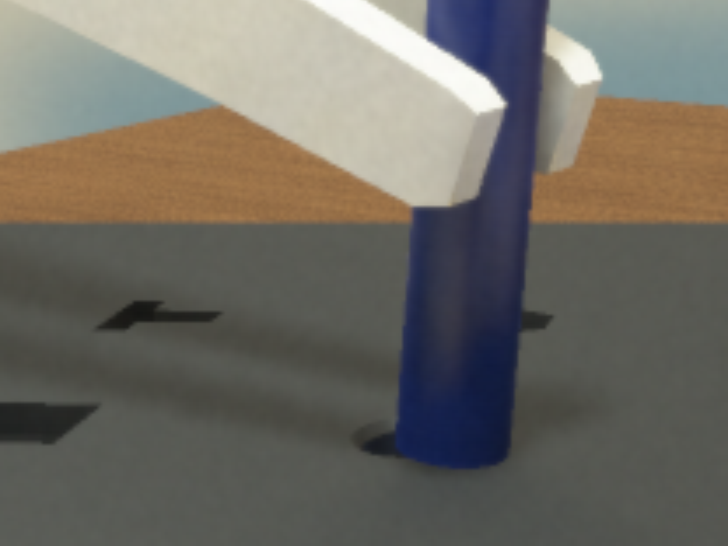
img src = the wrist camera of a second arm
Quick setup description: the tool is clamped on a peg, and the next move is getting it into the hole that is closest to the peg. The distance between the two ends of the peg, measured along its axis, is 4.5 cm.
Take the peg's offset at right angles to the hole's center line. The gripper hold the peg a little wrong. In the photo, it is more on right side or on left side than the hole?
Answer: Right side

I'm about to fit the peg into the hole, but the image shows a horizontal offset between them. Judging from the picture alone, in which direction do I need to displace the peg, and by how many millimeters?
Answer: Left, 2.0 mm.

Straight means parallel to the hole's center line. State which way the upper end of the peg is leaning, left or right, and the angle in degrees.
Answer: Right, 7.2 degrees

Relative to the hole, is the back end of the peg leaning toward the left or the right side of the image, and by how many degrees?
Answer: Toward the right side, 7.2 degrees

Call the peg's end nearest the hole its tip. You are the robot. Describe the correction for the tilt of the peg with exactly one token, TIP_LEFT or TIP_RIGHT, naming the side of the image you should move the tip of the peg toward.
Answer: TIP_RIGHT

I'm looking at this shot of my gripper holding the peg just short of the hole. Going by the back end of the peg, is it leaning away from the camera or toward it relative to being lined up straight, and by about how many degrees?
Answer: Toward the camera, 2.4°

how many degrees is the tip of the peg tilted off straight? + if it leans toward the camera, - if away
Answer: -2.4°

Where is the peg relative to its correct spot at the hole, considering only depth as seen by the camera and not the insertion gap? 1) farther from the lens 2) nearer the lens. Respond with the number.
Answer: 2
